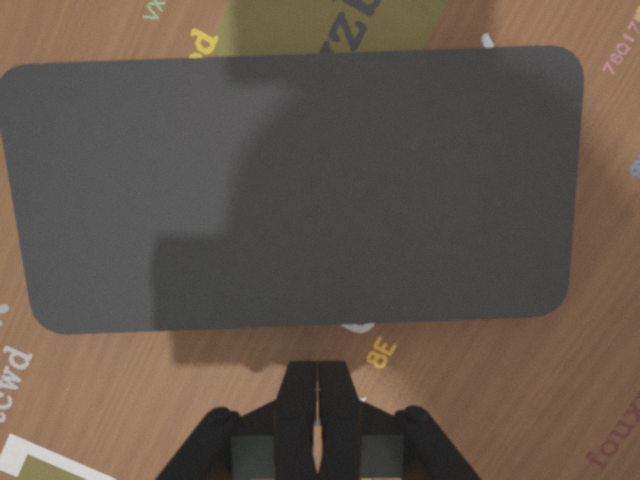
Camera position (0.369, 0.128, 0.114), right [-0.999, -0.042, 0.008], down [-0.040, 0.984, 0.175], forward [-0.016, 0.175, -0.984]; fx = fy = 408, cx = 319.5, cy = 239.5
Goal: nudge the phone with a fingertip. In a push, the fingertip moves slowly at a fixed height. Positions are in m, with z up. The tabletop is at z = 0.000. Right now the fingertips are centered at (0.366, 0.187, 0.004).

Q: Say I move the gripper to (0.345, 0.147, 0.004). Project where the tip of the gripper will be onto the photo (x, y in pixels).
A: (400, 243)

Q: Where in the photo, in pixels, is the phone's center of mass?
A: (296, 197)

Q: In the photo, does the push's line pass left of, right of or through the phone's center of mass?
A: Right of it

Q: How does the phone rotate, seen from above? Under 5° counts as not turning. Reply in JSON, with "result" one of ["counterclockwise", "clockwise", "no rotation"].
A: {"result": "counterclockwise"}

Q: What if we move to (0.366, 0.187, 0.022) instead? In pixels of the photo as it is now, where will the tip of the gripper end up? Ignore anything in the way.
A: (317, 412)

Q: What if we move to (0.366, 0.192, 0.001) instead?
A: (316, 384)

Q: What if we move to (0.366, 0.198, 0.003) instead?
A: (315, 408)

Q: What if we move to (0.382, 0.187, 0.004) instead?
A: (260, 375)
